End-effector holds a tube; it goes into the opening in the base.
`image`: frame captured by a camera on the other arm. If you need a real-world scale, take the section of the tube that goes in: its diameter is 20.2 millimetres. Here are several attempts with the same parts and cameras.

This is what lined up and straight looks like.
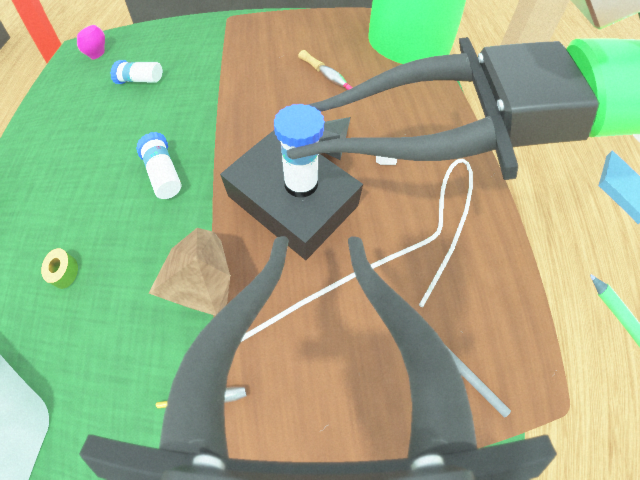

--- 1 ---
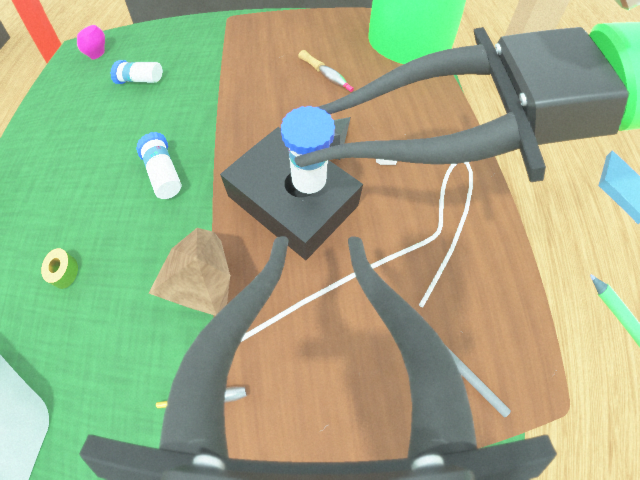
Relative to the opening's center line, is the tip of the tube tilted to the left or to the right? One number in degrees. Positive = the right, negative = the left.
0.8
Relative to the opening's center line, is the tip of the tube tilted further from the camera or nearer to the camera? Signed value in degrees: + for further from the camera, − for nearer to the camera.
6.1
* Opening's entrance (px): [301, 183]
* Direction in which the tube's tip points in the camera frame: [-0.01, 0.30, 0.95]
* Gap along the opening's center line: 11.4 mm

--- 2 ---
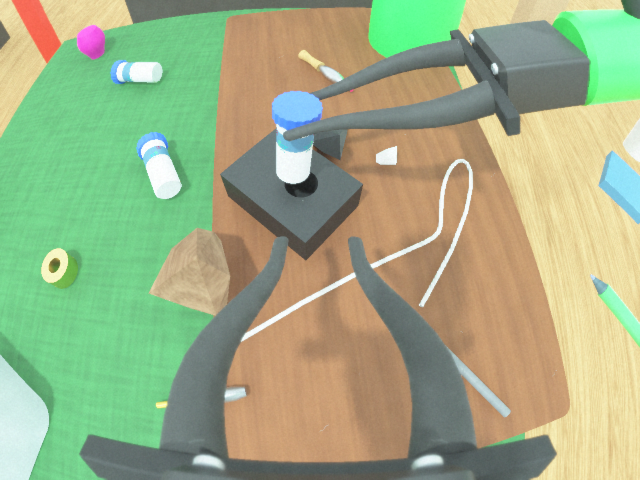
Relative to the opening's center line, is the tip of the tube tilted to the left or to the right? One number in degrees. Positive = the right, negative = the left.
-4.7
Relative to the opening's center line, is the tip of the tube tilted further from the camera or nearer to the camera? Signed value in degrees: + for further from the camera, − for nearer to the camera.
-3.9
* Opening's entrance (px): [301, 183]
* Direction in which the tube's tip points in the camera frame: [-0.10, 0.47, 0.88]
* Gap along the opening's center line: 9.9 mm

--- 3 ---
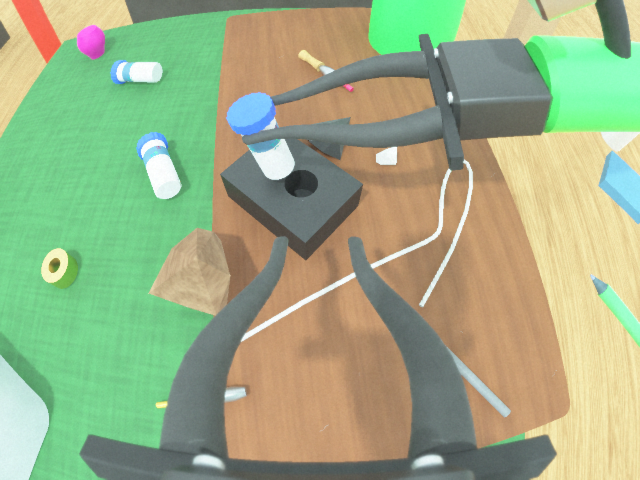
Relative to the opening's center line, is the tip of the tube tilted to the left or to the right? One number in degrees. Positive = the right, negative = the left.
13.6
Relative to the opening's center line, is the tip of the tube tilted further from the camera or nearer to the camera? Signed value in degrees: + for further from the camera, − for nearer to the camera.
-2.0
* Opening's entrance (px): [301, 183]
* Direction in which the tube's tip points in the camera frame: [0.22, 0.40, 0.89]
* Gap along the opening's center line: 7.9 mm

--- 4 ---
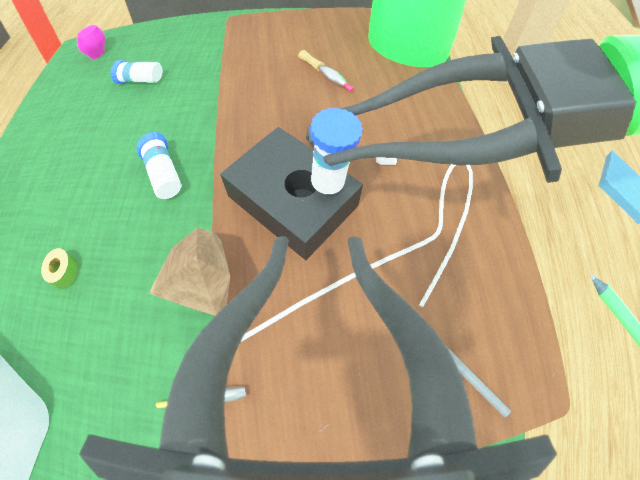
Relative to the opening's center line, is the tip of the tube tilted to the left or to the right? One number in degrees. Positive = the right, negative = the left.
-2.5
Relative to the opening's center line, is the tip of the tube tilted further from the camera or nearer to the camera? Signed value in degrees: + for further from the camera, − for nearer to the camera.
3.6
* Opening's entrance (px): [301, 183]
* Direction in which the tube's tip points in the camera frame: [-0.06, 0.34, 0.94]
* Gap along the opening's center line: 6.3 mm

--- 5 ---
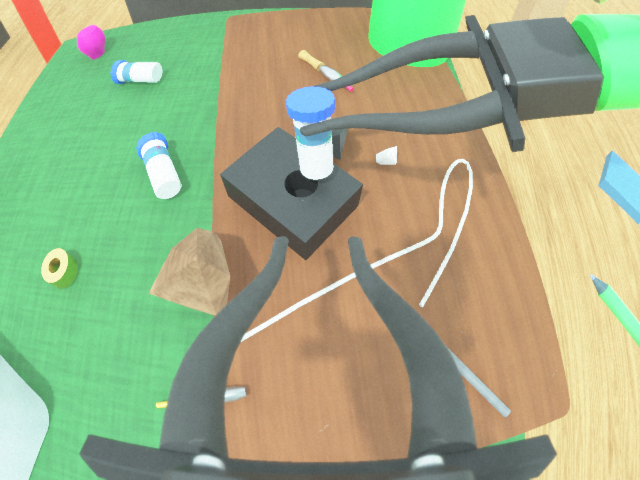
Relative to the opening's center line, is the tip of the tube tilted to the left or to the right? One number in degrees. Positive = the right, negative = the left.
4.6
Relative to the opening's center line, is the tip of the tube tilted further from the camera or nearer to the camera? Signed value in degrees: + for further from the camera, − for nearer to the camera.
-8.3
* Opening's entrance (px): [301, 183]
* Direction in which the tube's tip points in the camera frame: [0.06, 0.53, 0.85]
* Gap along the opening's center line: 8.8 mm
